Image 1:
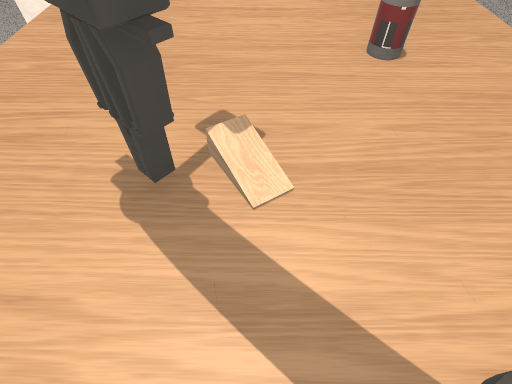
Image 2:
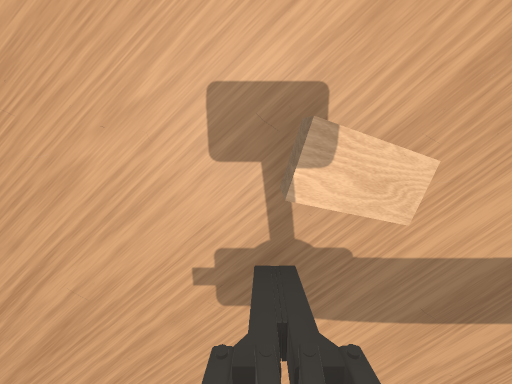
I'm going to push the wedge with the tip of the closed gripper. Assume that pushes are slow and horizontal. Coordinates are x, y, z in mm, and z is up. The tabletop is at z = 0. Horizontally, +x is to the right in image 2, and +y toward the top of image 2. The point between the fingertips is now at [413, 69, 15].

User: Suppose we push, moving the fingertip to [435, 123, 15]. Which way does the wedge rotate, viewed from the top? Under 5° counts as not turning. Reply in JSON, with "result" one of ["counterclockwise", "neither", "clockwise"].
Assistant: {"result": "clockwise"}

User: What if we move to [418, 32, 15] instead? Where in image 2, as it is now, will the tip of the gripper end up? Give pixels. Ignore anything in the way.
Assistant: [281, 333]
